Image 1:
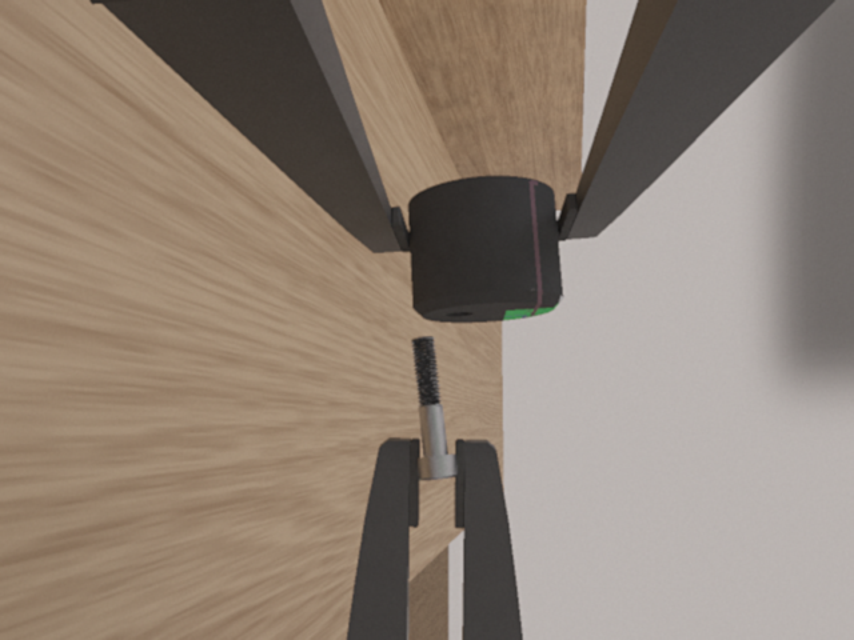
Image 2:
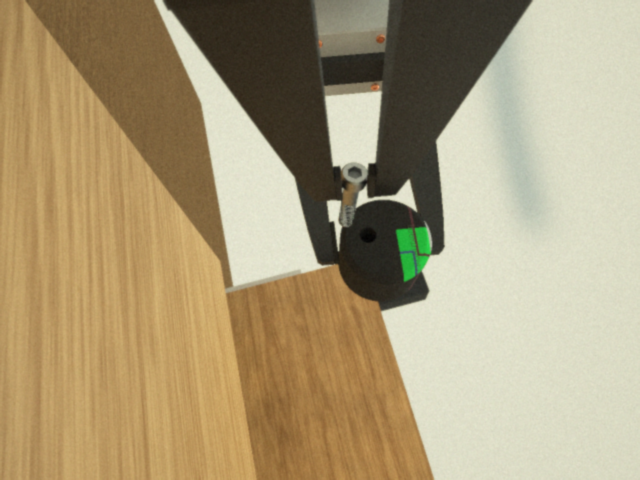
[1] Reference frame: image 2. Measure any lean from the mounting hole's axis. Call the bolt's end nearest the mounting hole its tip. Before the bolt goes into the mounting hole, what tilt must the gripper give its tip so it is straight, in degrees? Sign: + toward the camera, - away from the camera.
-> -5°
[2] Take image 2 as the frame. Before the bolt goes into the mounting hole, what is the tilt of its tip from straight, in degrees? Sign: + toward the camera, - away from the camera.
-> +5°
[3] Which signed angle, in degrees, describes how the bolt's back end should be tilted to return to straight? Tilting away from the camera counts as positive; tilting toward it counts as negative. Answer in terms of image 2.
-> -5°
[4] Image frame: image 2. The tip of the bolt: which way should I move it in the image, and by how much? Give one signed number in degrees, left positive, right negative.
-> -3°
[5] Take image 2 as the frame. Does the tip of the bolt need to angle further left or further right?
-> Further right
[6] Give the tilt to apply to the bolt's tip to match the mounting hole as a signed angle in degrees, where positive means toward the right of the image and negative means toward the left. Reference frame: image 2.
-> +3°
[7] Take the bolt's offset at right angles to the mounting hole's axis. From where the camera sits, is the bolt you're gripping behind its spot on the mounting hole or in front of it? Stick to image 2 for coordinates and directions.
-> Behind
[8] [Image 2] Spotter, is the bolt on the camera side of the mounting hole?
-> No
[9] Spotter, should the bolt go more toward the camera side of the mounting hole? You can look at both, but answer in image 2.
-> Yes
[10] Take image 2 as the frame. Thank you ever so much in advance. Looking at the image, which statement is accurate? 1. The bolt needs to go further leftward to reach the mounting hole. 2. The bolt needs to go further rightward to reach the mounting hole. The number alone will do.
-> 2
